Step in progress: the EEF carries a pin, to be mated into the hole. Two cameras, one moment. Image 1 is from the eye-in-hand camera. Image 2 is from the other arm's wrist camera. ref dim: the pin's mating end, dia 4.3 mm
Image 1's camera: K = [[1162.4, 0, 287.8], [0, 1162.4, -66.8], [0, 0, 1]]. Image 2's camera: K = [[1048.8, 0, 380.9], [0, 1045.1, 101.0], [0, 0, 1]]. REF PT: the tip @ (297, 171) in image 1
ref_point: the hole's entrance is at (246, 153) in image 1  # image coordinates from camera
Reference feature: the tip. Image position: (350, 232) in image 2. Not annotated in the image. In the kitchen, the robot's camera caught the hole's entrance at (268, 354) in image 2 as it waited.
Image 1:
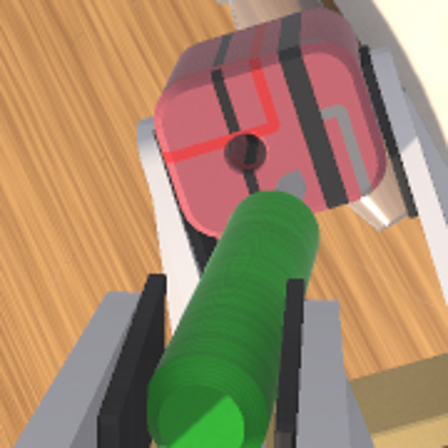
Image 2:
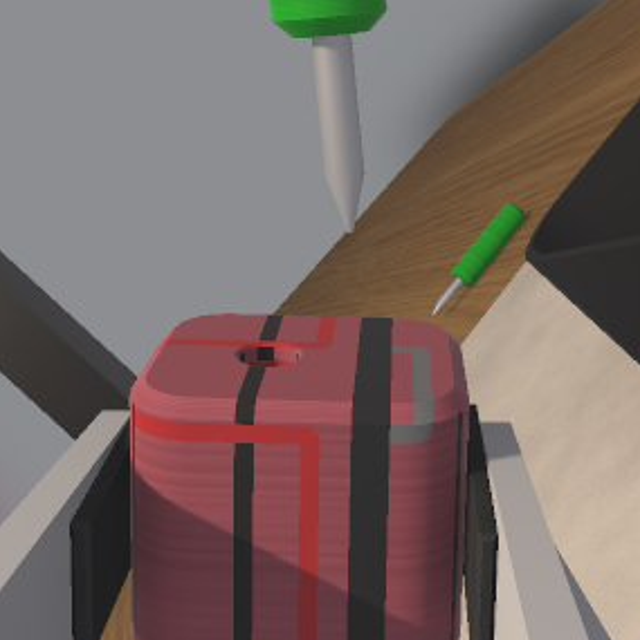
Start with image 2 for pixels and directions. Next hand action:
Tilt the pin's tail end 7° right, pivoting on its tip. Move the pin 8.8 mm left and 1.3 mm to the far side. Then push it straight in.
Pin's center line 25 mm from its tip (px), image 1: (272, 238)
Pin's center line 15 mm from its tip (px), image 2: (337, 96)
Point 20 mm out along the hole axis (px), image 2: (270, 178)
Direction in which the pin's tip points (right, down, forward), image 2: [0.09, 0.99, 0.11]
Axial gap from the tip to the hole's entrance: 14.4 mm
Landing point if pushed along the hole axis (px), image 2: (347, 358)
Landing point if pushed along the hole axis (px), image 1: (299, 141)
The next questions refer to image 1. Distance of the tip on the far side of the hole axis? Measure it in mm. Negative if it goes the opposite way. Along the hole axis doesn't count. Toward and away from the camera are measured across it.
-3.1
